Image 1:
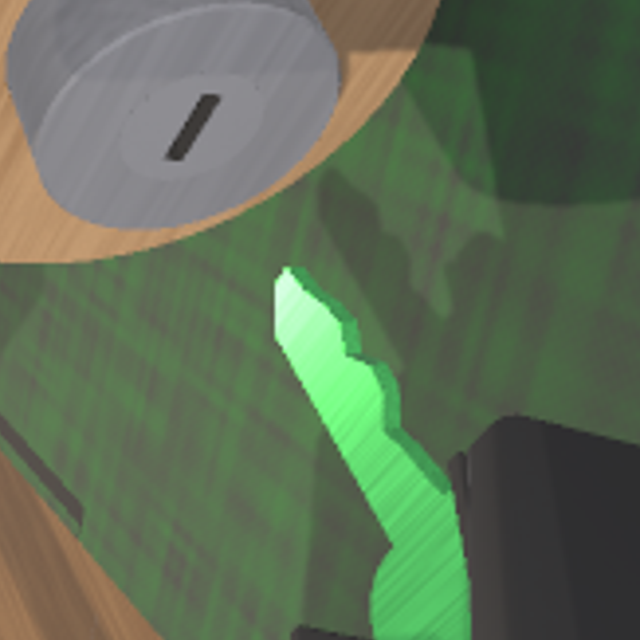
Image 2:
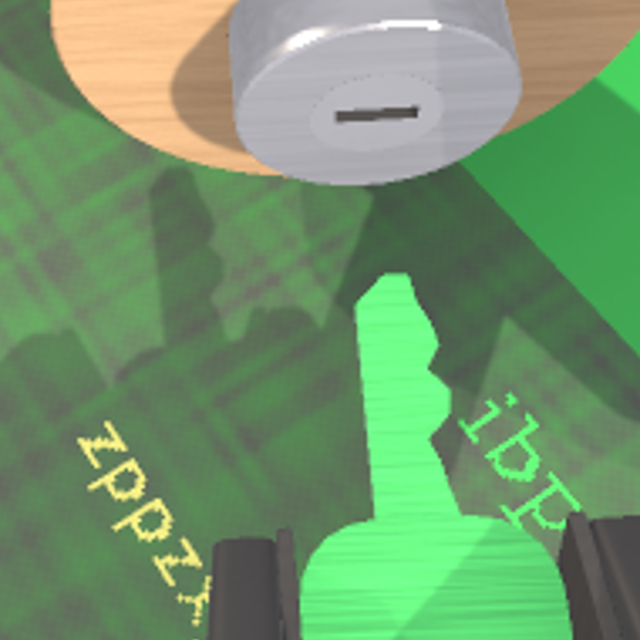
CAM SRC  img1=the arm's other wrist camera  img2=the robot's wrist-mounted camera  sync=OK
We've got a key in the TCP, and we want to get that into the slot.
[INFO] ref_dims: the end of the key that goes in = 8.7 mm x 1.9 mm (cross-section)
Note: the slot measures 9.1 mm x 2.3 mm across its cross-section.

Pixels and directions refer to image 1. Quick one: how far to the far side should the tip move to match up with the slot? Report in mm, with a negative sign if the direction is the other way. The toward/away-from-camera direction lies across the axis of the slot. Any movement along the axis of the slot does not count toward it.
-2
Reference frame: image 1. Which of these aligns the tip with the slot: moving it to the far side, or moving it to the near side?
Near side
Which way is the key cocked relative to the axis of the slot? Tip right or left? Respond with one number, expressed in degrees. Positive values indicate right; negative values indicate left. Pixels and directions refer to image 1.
-5
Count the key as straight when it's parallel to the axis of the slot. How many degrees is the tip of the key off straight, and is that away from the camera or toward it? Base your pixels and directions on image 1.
5°, toward the camera
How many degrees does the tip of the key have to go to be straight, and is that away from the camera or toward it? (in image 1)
5°, away from the camera
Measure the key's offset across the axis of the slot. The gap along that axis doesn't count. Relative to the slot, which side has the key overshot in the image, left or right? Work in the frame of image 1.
Right
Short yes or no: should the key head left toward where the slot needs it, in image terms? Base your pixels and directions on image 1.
Yes
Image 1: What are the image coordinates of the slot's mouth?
[192, 127]
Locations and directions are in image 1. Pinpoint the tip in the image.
[288, 276]
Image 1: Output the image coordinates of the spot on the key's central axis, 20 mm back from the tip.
[399, 467]
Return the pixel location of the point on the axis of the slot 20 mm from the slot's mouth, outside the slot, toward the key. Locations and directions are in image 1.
[265, 290]
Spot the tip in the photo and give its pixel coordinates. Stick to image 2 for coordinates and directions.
[394, 277]
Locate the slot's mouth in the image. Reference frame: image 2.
[376, 114]
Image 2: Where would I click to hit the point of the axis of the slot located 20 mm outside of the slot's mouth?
[400, 278]
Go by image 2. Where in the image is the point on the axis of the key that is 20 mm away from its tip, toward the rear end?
[415, 469]
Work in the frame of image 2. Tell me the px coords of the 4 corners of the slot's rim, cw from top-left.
[335, 110], [419, 106], [416, 117], [334, 122]
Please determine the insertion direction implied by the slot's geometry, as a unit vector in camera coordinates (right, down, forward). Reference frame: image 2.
[-0.03, -0.89, 0.46]
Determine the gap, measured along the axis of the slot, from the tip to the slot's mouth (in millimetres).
18 mm
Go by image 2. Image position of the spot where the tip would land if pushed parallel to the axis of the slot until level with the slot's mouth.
[373, 130]
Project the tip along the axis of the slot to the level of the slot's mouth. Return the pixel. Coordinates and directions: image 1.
[220, 130]
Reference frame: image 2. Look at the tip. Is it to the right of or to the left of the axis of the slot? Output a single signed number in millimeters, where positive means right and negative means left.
-1
